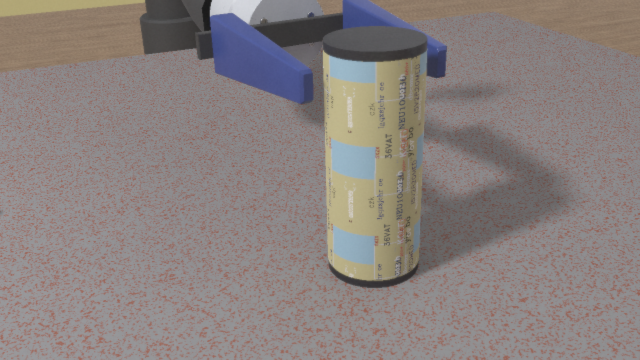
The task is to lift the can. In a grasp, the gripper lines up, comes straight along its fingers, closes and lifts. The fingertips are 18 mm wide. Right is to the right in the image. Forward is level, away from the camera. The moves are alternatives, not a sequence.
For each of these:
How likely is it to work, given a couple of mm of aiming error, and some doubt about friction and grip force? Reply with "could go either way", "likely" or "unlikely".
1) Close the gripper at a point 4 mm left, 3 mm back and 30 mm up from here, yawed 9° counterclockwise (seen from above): could go either way
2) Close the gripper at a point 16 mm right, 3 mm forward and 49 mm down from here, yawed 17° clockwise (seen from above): unlikely
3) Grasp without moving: likely
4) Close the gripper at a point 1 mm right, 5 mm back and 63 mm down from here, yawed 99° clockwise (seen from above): likely
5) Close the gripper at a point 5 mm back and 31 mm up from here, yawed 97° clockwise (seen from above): unlikely
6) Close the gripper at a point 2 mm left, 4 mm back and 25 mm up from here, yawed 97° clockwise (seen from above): likely
